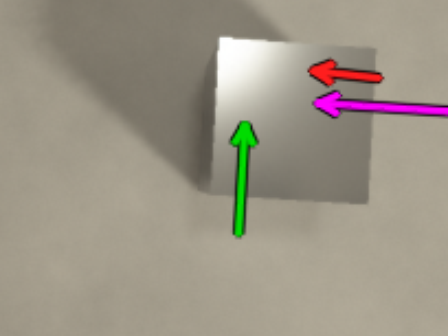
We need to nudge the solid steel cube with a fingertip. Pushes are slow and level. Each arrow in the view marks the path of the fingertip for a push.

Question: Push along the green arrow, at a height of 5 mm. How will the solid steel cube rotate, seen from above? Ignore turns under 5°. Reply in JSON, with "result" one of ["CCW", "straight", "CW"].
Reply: {"result": "CW"}
